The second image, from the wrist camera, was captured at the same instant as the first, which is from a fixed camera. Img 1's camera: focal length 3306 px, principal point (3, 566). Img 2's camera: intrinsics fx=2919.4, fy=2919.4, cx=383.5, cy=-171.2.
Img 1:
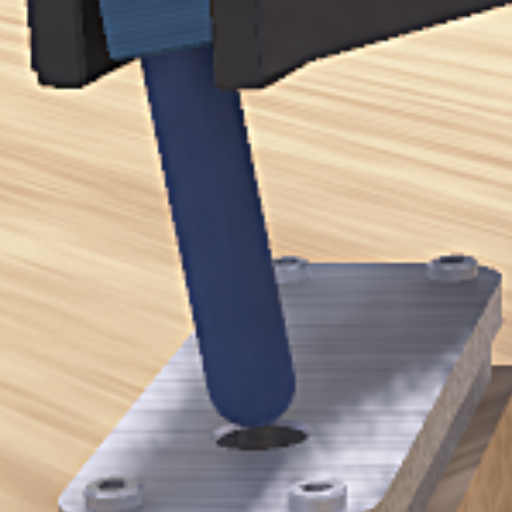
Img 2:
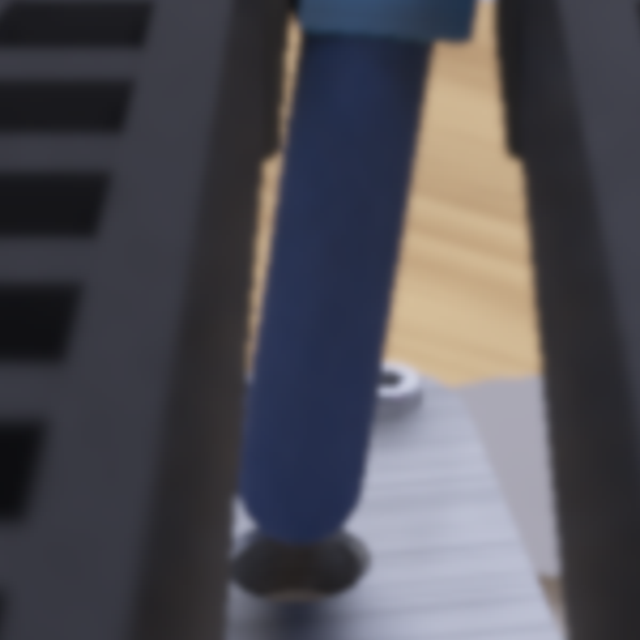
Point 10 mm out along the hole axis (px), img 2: (294, 423)
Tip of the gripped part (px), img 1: (259, 424)
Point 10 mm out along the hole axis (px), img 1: (255, 333)
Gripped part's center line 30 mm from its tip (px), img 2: (356, 111)
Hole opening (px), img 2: (296, 560)
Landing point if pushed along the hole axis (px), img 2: (291, 551)
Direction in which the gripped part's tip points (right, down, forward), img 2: [-0.14, 0.94, 0.30]
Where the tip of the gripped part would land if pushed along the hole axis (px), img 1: (260, 438)
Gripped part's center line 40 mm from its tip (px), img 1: (176, 9)
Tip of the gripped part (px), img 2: (291, 533)
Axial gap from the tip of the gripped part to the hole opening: 1.3 mm
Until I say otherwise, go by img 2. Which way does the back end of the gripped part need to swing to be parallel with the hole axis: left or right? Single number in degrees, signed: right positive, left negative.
-8
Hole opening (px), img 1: (262, 434)
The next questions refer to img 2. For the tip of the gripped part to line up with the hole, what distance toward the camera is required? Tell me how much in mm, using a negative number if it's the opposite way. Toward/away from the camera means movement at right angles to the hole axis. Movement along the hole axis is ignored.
1.2
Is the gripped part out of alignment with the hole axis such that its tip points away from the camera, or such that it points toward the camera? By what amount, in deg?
0°
